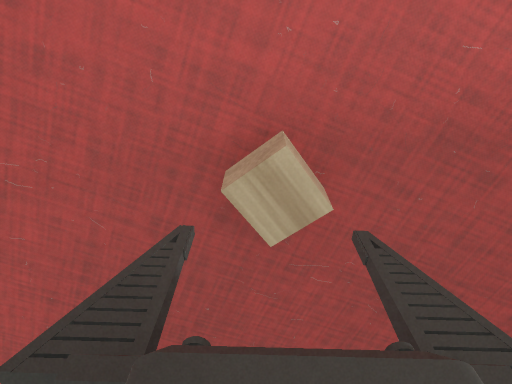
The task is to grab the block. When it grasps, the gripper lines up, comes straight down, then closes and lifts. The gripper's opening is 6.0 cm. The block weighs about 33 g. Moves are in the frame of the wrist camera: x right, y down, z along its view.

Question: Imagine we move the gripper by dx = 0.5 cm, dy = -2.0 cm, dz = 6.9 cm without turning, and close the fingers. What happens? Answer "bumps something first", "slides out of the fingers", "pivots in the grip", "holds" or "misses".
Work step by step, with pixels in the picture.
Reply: Open fingertips: (225, 182) and (324, 185)
Their height above the table: 0.7 cm
Way in: clear.
The fingers overlap it by 2.0 cm from their tips.
Width at the pads: 5.7 cm
Once gripped, the pads press on it about 25° from head-on.
Weight: about 33 g
Center of mass: (276, 189), 0.1 cm horizontally from the middle of where it's gripped
The pads can hold that.
Answer: holds
